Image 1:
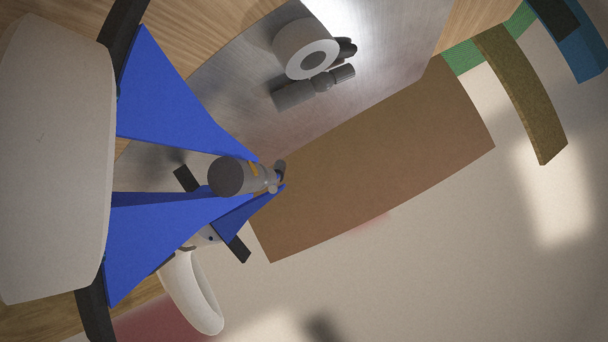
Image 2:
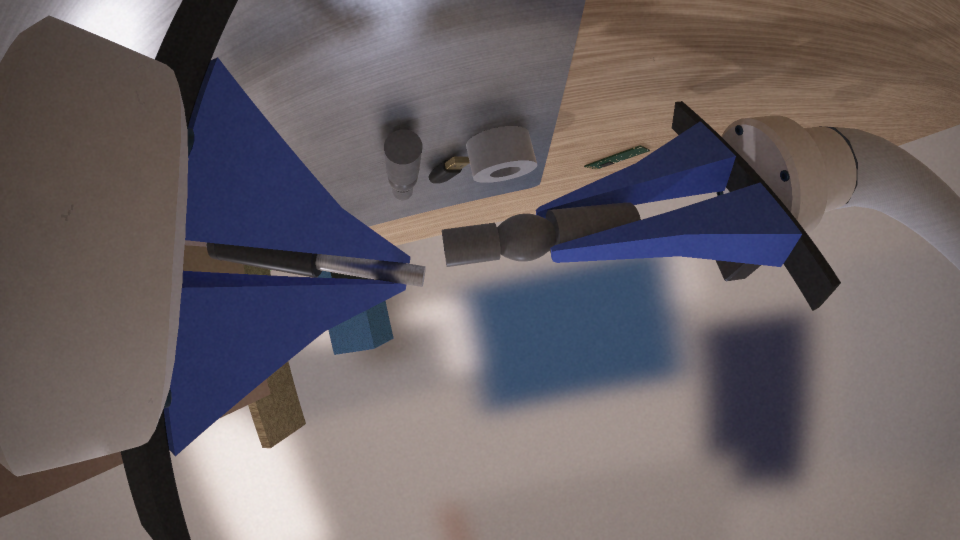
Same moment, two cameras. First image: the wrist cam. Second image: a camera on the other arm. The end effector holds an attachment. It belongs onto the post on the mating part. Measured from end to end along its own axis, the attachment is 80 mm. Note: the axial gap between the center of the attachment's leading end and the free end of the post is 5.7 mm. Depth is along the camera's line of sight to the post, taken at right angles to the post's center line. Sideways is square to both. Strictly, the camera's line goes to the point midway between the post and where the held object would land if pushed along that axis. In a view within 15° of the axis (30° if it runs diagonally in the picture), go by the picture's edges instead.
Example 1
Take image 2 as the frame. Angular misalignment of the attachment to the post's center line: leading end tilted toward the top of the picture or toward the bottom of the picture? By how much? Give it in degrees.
17° down
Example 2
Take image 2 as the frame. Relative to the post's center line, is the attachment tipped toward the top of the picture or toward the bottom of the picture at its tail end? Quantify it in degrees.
17° up
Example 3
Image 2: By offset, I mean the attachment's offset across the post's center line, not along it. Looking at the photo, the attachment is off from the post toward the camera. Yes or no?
No
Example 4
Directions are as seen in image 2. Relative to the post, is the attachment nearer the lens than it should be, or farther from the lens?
Farther
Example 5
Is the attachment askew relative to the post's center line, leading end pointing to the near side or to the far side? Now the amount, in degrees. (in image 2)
1° to the near side
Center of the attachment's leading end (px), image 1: (267, 177)
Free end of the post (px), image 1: (272, 189)
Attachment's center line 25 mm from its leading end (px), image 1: (258, 177)
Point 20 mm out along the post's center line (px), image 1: (270, 197)
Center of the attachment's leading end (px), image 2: (443, 248)
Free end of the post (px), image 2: (423, 276)
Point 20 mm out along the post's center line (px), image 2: (476, 284)
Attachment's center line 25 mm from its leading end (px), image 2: (507, 239)
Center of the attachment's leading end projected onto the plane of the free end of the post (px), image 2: (429, 246)
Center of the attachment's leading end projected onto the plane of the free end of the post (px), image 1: (268, 175)
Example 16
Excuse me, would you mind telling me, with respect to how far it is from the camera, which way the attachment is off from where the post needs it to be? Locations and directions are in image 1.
Too near the camera
